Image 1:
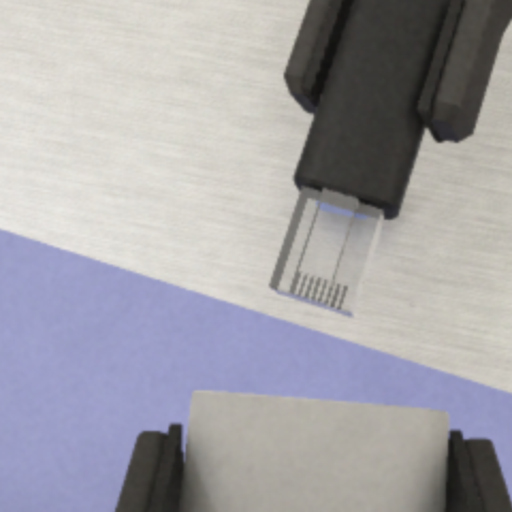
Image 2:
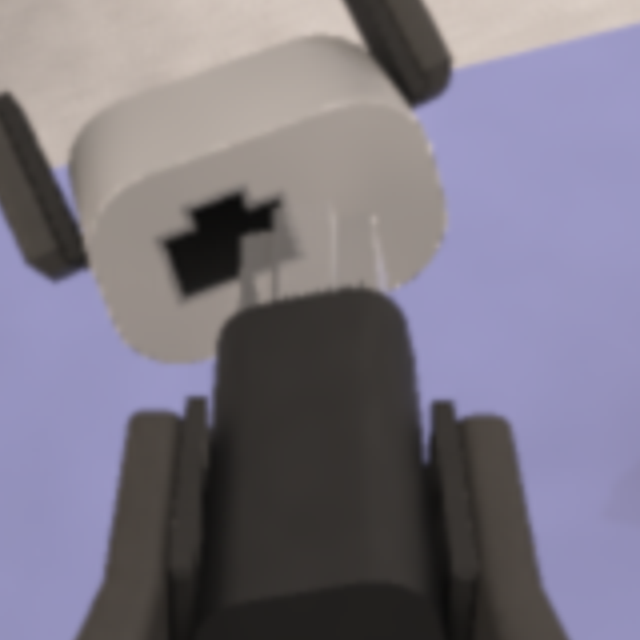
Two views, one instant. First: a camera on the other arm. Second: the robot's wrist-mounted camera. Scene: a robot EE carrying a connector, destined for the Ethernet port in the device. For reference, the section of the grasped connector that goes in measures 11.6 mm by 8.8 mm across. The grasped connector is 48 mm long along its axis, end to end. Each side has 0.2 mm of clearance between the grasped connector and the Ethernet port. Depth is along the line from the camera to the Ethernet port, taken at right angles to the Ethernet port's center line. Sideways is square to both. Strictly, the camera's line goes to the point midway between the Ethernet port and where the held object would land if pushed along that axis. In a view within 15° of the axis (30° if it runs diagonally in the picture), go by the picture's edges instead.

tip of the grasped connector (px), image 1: (311, 302)
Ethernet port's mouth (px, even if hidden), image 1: (351, 404)
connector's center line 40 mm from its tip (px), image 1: (396, 43)
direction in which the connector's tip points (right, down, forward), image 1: [-0.31, 0.93, -0.19]
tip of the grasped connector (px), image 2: (314, 254)
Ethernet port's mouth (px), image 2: (231, 248)
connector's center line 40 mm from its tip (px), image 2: (320, 569)
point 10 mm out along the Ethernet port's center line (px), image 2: (253, 301)
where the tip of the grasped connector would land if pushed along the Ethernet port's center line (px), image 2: (281, 188)
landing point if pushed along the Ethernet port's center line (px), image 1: (303, 399)
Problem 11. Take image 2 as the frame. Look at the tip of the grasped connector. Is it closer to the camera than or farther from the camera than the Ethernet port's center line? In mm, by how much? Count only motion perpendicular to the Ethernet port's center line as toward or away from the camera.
closer, 4 mm
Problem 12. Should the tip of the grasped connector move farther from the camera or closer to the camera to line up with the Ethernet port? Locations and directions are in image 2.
farther
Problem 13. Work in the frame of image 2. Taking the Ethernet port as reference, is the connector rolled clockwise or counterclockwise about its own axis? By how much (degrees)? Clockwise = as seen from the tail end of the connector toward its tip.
clockwise, 3.3°
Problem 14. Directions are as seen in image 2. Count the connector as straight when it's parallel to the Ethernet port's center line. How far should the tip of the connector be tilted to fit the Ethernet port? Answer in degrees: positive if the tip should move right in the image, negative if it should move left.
-13.3°
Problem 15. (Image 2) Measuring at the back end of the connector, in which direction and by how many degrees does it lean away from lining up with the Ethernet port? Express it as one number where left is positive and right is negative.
+13.3°
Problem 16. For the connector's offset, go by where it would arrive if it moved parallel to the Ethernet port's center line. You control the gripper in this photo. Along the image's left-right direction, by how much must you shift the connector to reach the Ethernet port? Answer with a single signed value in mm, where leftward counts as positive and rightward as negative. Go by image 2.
+7 mm
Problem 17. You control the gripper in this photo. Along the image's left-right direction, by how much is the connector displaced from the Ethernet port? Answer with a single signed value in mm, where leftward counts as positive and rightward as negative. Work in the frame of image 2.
-7 mm
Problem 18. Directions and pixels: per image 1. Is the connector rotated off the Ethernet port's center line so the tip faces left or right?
left
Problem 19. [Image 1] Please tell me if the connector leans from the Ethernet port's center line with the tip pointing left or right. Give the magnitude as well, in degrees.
left, 13.5°
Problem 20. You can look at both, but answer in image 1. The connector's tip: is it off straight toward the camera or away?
Away, by 3.1°.
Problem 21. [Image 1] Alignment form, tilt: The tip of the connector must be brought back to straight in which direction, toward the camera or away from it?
The tip must be brought back 3.1° toward the camera.
